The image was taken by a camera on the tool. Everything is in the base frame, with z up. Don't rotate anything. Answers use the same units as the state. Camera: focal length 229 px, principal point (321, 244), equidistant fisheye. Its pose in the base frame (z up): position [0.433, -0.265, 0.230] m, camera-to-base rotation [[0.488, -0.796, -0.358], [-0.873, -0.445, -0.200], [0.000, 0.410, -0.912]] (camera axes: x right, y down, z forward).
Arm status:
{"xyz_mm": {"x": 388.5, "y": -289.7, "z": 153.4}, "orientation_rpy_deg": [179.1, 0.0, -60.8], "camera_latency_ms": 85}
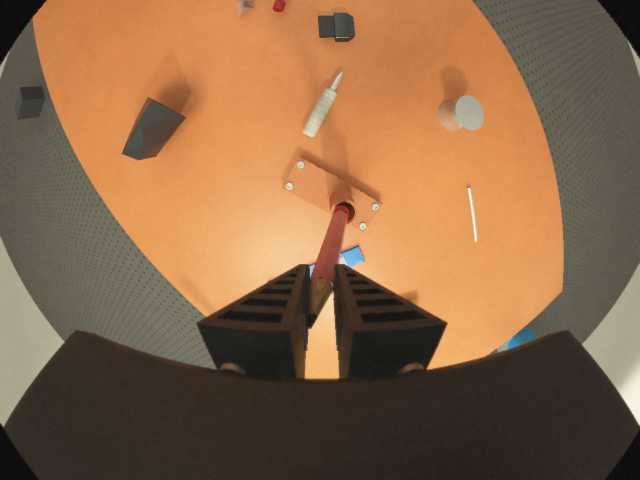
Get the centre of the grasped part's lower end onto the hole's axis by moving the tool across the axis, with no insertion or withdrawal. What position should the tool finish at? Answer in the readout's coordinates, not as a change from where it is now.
{"x": 387.9, "y": -293.3, "z": 153.4}
